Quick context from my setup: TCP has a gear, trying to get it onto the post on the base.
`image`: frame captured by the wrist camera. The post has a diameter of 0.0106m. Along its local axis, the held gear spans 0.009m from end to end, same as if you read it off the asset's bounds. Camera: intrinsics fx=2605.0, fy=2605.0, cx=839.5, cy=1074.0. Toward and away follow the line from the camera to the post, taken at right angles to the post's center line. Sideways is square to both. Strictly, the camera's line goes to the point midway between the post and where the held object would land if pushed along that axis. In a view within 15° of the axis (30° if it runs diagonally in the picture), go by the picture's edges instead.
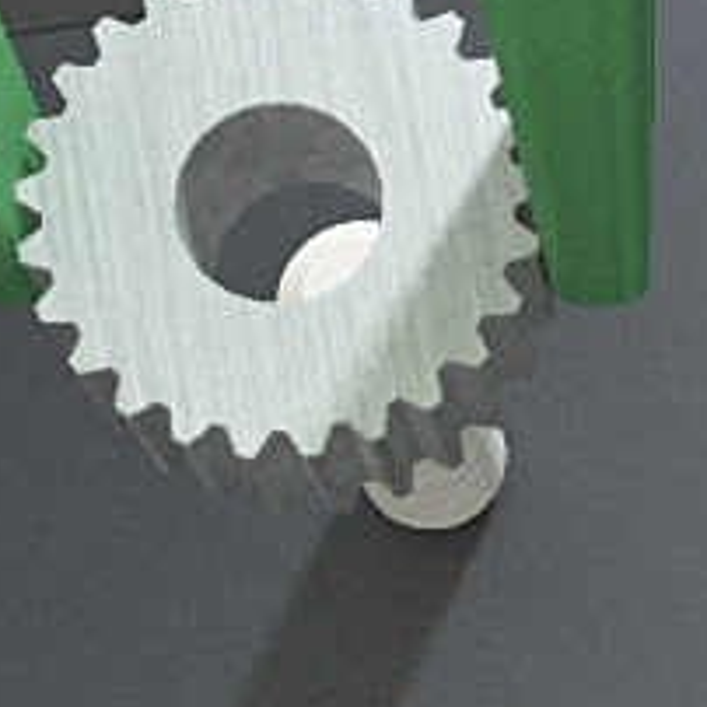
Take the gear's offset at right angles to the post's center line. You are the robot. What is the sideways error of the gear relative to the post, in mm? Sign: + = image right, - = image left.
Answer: -2 mm

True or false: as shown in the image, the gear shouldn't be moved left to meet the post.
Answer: True

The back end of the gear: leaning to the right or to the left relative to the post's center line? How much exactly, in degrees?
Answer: right, 1°

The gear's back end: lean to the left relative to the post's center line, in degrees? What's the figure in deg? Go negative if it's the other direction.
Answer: -1

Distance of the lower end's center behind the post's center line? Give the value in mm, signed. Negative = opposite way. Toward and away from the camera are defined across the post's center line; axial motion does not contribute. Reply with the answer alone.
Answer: -4

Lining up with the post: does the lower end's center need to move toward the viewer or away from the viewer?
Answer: away

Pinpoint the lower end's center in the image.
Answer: (312, 275)

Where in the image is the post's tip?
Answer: (357, 291)

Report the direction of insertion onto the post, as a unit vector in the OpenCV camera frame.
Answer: [0.00, 0.11, 0.99]

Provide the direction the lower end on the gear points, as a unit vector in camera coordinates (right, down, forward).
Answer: [-0.01, 0.10, 0.99]

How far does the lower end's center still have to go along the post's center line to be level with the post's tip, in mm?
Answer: 13 mm

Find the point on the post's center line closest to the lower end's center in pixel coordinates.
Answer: (314, 197)

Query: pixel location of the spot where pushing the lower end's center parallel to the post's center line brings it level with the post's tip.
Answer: (355, 363)

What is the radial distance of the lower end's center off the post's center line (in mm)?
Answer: 5 mm
